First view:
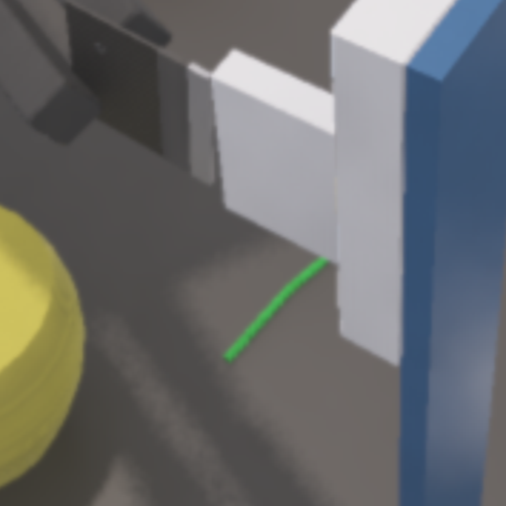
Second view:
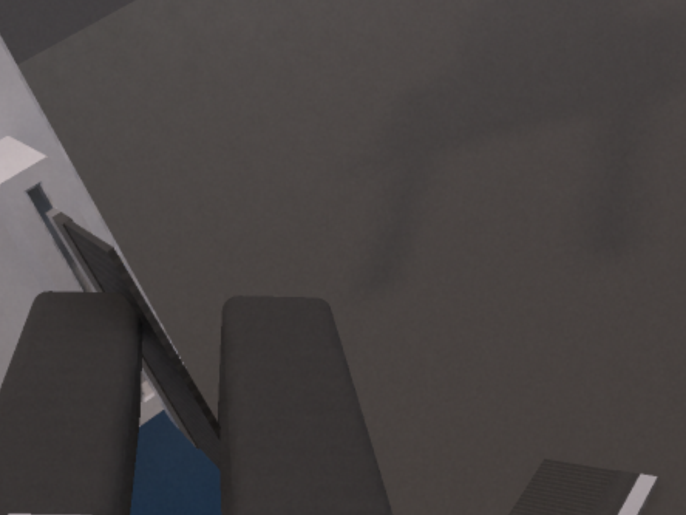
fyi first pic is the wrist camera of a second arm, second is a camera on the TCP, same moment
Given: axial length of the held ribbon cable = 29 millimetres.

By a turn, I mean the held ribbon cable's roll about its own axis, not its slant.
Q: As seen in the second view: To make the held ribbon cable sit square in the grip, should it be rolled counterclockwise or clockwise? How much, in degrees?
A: clockwise, 32.6°

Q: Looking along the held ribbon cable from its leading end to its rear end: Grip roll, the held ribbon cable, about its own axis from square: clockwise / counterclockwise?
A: clockwise

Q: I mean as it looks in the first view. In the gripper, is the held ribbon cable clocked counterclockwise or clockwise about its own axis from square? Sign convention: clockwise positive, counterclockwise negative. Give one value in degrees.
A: 32.6

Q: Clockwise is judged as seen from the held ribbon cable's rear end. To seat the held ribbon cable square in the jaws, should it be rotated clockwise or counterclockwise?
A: clockwise
